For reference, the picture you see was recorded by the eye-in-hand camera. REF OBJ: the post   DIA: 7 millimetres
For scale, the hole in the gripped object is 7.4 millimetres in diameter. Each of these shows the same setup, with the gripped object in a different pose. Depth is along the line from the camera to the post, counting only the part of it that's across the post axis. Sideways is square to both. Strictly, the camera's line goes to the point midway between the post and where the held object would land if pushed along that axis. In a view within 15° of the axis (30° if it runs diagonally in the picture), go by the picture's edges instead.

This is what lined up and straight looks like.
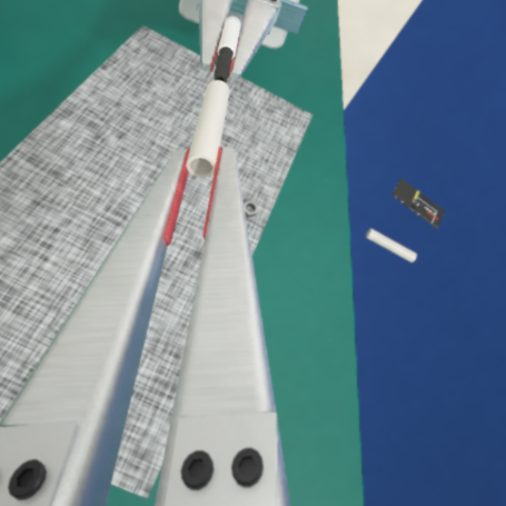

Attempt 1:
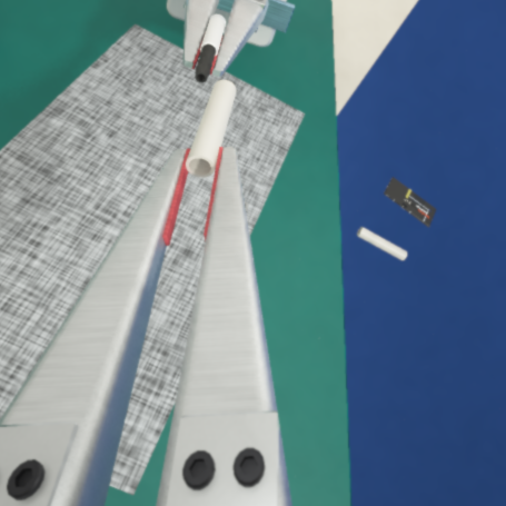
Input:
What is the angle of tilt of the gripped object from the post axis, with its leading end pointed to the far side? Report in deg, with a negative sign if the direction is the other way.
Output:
-2
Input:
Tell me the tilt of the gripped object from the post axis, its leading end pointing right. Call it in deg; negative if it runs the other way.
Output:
3
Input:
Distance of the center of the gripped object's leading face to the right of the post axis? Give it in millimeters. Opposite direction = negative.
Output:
11.2
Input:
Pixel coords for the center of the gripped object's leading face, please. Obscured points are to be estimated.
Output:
[225, 89]
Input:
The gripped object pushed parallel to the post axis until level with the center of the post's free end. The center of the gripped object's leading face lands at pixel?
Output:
[227, 77]
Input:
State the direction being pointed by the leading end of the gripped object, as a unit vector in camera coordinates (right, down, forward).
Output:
[0.03, -0.62, 0.78]

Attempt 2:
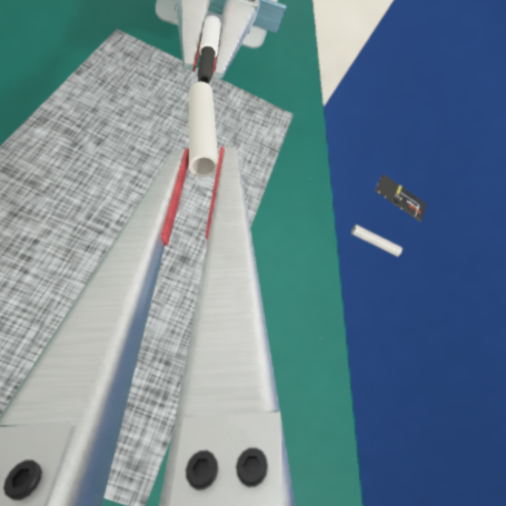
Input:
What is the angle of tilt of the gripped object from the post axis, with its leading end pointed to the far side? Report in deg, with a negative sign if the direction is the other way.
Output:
2
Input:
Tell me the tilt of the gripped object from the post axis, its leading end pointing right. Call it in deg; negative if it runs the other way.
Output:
-5
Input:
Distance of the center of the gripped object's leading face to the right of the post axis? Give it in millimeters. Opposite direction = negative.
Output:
-0.6
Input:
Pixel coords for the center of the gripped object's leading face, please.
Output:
[200, 91]
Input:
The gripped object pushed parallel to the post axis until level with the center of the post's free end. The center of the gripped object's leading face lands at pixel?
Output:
[202, 83]
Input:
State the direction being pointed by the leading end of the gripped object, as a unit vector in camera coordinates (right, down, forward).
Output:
[-0.20, -0.60, 0.78]

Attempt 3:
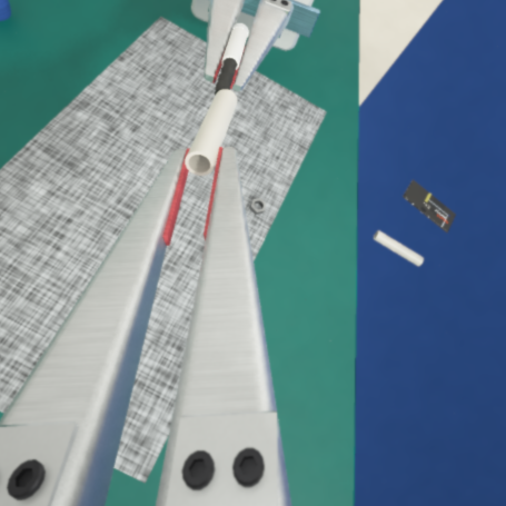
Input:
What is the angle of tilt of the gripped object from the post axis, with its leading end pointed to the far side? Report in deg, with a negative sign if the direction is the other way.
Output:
8
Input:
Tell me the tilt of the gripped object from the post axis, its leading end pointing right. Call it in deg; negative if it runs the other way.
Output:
3
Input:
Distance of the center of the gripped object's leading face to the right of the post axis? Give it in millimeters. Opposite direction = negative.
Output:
2.8
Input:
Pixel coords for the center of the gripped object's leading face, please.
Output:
[226, 99]
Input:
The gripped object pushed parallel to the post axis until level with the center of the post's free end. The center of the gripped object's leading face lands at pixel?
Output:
[228, 93]
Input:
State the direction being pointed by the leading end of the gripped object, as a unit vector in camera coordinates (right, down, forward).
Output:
[0.03, -0.52, 0.85]
